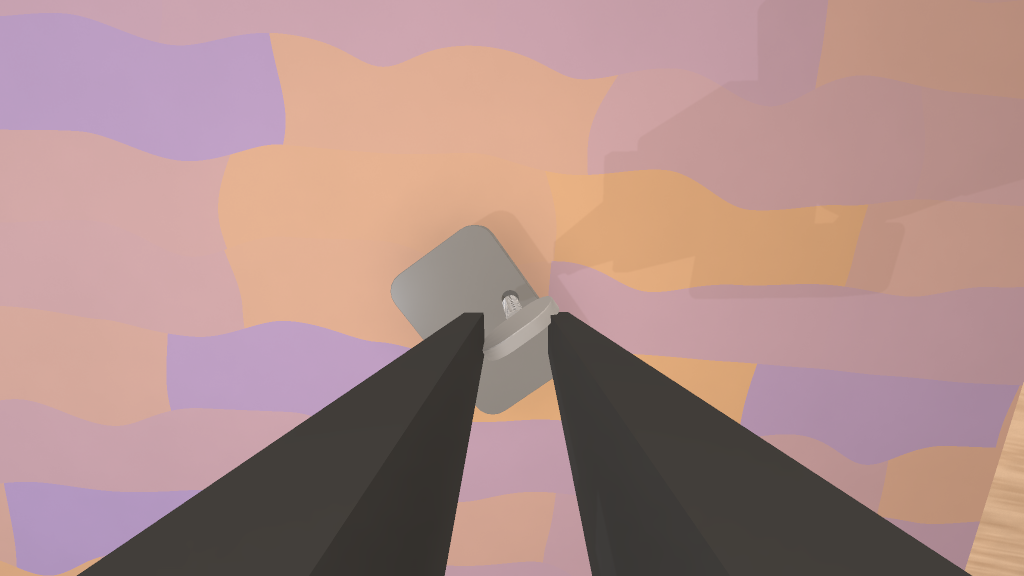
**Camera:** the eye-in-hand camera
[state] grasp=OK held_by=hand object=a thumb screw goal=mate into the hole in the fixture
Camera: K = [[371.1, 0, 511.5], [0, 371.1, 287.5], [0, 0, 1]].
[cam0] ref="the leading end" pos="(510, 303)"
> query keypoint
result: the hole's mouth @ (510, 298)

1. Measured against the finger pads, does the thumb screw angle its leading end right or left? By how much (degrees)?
Left, 5°
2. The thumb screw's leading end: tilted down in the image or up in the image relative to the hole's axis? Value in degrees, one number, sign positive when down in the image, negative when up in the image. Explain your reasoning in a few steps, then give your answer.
Leading end at (510, 303)
50 mm back along its center line: (521, 333)
If it were straight, that would be at (513, 333)
The difference has a component of 0.2 px down in the image
At about 2.85 px/mm, that's 0.2 / 2.85 = 0.1 mm
Its rear end leans asin(0.1 / 50) = 0° that way
Final answer: 0
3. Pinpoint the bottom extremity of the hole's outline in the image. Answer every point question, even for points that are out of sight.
(510, 307)
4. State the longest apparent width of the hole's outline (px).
17 px
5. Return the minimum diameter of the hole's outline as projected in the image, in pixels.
17 px
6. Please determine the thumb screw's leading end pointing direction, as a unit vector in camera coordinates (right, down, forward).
[-0.08, -0.17, 0.98]
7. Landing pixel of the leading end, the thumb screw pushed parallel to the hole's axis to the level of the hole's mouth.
(510, 298)
